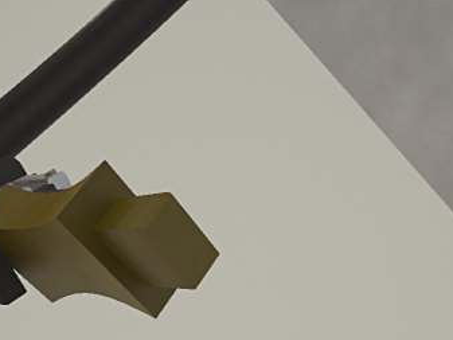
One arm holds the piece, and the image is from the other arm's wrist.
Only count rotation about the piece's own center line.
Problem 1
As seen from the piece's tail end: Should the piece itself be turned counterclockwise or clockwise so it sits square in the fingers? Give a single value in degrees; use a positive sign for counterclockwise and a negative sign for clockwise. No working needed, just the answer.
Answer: 17

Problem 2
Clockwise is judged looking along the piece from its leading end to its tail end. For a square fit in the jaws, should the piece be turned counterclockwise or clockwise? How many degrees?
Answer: clockwise, 17°

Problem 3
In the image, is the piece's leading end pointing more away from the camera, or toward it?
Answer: toward
